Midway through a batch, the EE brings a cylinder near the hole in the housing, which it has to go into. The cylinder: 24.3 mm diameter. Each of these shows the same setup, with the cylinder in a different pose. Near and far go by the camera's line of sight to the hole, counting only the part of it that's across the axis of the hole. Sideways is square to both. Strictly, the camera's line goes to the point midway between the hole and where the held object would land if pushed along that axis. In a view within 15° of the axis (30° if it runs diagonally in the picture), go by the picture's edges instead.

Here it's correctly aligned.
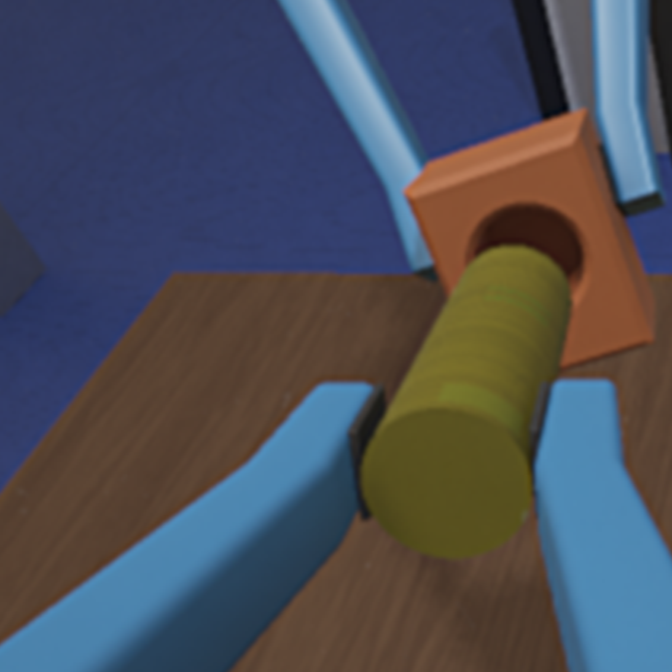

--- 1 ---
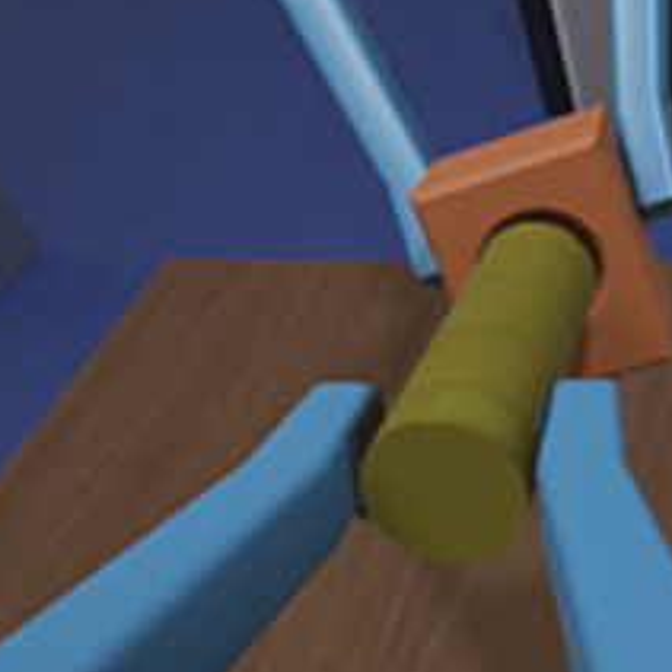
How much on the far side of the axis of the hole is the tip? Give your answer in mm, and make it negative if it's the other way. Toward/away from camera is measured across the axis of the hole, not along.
-2.3
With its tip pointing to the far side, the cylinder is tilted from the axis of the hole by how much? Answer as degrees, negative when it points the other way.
-5

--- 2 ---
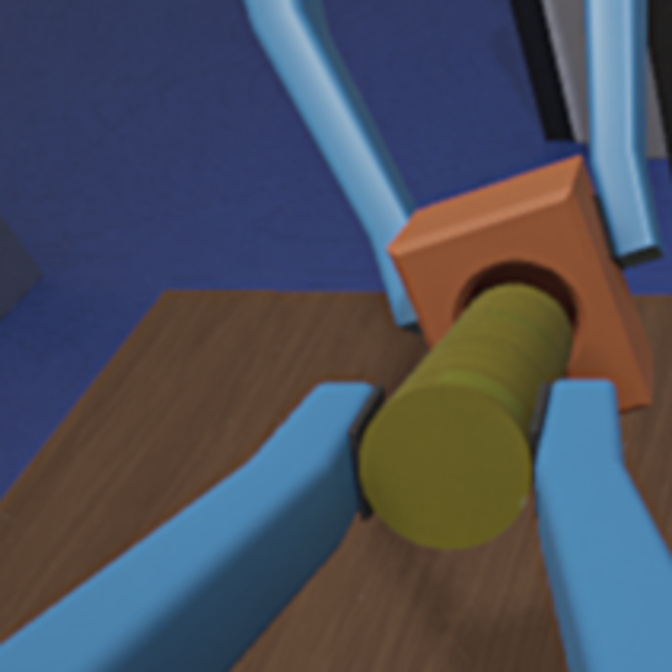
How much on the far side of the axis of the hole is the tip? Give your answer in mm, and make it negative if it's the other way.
0.2
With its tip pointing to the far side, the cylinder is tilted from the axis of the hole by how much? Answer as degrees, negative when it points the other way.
8
